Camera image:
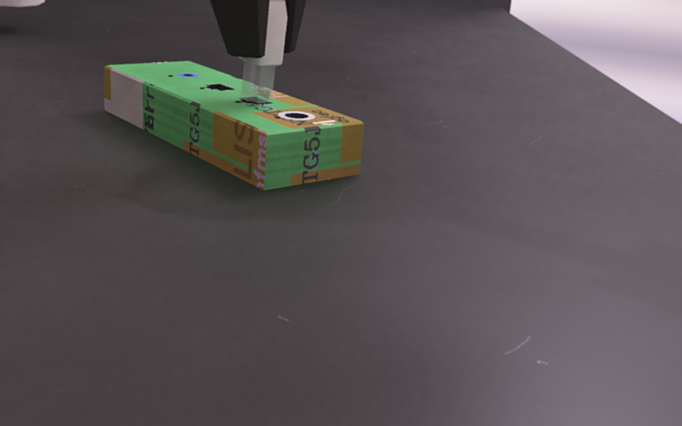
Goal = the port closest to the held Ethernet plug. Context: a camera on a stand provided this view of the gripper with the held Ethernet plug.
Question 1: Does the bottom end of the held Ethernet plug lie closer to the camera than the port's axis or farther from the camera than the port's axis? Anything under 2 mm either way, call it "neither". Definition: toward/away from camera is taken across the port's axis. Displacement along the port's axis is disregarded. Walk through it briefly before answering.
Leading end at (256, 99), port at (256, 100)
Gap along the axis ≈ 0.6 mm
Pushed straight in, it lands at (255, 100)
Its miss has a component of 0.0 px farther from the camera
Scale that way ≈ 0.55 px/mm
Offset = 0.0 / 0.55 = 0.0 mm
=> neither
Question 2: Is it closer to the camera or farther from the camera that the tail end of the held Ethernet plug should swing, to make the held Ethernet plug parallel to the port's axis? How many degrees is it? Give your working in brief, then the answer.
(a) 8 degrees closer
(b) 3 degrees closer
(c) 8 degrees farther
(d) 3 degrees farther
Leading end at (256, 99)
10 mm back along its center line: (258, 74)
If it were straight, that would be at (257, 73)
The difference has a component of 0.3 px closer to the camera
At about 0.48 px/mm, that's 0.3 / 0.48 = 0.6 mm
Its tail end leans asin(0.6 / 10) = 3° that way, so its leading end points farther from the camera
=> d
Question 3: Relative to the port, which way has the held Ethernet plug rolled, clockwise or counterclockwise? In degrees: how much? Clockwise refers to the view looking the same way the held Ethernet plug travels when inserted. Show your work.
Across its leading end, its midline runs from (246, 99) to (265, 98)
Matched to the port, that would run from (246, 99) to (265, 98)
So it's rolled about 0°
=> 0 degrees
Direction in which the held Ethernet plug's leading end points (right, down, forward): [-0.14, 0.92, 0.38]
